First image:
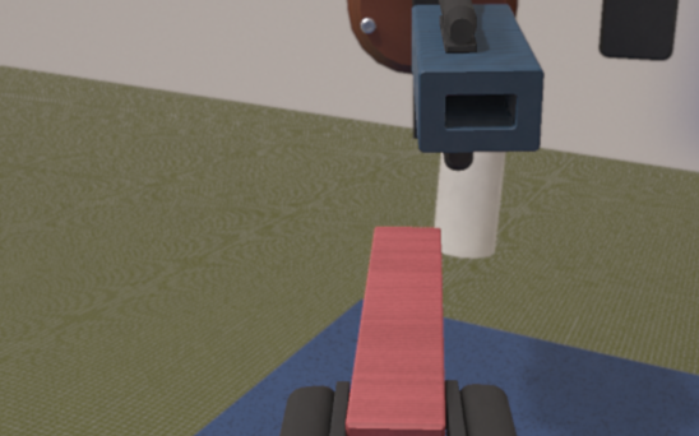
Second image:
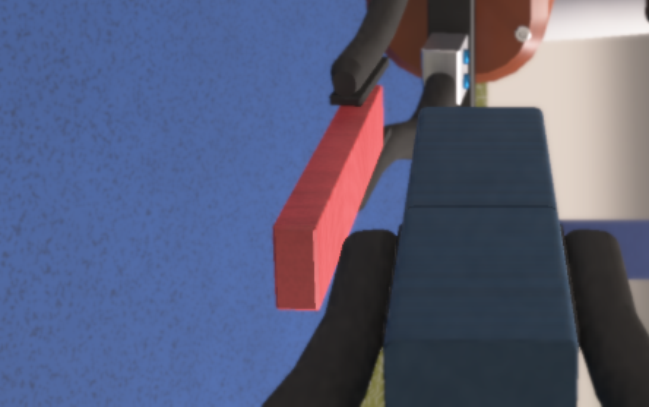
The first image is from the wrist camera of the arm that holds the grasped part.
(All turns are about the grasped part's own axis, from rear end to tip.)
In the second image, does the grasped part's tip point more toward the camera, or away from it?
Toward
